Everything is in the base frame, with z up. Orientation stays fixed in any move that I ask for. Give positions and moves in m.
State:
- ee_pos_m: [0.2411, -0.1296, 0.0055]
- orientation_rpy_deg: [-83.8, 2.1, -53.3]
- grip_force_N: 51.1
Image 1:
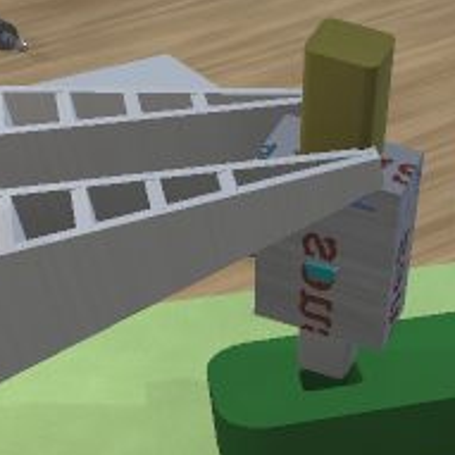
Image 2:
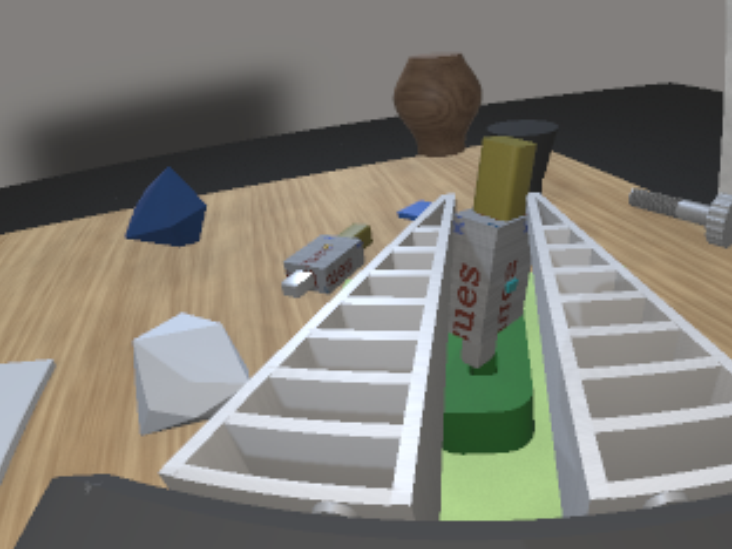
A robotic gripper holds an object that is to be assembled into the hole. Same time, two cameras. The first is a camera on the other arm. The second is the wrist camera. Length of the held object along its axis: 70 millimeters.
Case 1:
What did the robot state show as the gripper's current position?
[0.2411, -0.1296, 0.0055]
